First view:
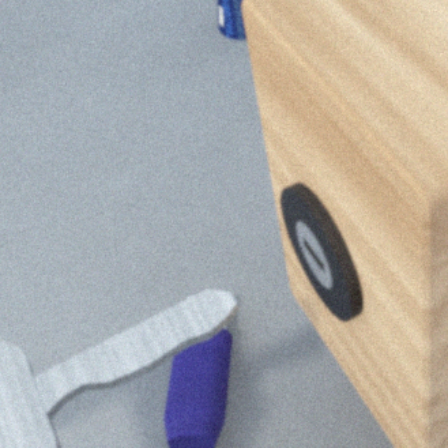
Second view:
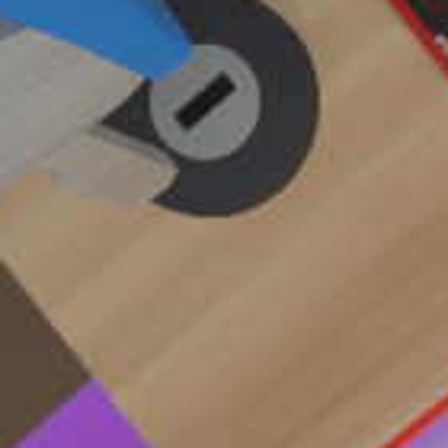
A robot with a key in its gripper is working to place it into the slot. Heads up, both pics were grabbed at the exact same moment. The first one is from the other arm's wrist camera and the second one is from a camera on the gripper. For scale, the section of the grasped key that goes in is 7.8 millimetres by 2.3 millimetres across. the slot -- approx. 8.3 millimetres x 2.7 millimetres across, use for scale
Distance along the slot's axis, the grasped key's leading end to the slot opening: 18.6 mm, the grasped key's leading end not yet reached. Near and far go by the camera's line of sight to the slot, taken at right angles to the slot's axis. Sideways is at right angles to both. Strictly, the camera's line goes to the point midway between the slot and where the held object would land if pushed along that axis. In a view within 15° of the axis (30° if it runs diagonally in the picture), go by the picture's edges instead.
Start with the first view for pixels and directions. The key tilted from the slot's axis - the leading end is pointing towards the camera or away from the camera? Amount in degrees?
1° towards
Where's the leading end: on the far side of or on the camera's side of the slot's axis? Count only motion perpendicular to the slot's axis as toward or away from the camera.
camera's side
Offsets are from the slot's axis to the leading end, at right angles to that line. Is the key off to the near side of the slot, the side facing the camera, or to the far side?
near
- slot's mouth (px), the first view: [314, 254]
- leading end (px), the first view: [234, 301]
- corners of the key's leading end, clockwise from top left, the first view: [230, 292], [237, 302], [238, 309], [232, 299]
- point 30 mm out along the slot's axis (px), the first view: [164, 328]
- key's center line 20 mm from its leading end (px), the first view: [121, 359]
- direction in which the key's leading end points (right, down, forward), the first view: [0.85, -0.40, 0.34]
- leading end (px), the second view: [153, 185]
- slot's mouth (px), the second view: [204, 102]
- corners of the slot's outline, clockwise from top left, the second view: [172, 115], [223, 70], [237, 88], [186, 133]
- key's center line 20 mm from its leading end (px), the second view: [88, 162]
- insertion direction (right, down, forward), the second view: [0.17, -0.09, 0.98]
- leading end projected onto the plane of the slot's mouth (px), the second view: [199, 199]
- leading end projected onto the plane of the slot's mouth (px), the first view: [331, 253]
